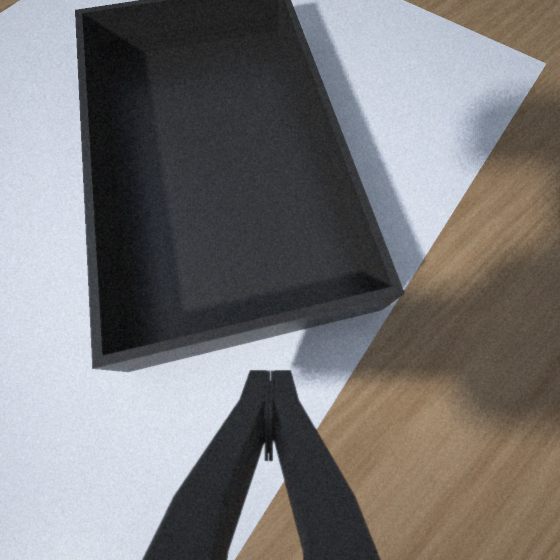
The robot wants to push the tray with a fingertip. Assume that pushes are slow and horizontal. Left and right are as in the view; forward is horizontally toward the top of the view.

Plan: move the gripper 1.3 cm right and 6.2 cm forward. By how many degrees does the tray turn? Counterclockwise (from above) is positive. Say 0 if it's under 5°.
9

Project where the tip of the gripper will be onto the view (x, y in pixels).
[300, 243]

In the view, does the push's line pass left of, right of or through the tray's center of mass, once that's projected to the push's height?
Right of it

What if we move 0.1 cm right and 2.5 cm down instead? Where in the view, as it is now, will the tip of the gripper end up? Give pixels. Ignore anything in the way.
[274, 389]
